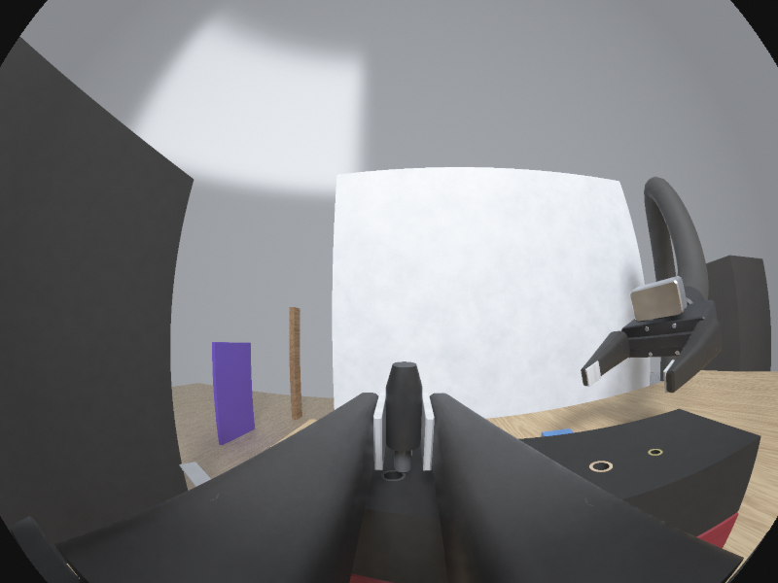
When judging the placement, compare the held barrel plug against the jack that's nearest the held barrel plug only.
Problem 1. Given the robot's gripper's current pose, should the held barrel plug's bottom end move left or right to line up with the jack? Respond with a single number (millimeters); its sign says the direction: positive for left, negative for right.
3.1
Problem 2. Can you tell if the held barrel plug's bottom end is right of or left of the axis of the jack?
Right
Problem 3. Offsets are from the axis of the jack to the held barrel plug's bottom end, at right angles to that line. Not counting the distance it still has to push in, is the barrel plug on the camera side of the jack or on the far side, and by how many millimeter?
On the far side, 1.4 mm.
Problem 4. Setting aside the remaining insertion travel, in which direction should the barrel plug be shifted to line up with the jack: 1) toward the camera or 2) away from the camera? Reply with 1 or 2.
1
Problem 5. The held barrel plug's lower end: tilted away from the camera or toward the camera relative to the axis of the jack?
Away
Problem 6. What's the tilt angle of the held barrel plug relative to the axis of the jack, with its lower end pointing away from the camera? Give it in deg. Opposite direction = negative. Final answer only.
9
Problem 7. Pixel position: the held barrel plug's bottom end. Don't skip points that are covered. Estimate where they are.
(402, 469)
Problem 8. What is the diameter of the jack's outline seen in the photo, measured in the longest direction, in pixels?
19
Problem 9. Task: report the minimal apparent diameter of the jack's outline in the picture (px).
8
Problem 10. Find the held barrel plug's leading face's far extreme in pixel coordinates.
(402, 466)
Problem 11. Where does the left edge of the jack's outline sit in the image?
(383, 475)
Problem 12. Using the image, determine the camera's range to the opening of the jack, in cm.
9.9 cm
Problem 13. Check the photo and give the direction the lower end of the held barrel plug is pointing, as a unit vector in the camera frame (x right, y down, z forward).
[0.00, 1.00, -0.02]
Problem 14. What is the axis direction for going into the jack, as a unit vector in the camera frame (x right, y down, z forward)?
[0.02, 0.99, -0.17]
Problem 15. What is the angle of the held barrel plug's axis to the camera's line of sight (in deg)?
54
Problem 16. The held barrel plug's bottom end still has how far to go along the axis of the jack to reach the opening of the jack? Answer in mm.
1.5 mm
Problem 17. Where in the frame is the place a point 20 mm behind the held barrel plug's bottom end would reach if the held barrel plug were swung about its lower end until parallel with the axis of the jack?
(401, 415)
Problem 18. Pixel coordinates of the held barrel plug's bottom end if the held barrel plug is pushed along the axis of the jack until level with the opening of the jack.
(402, 473)
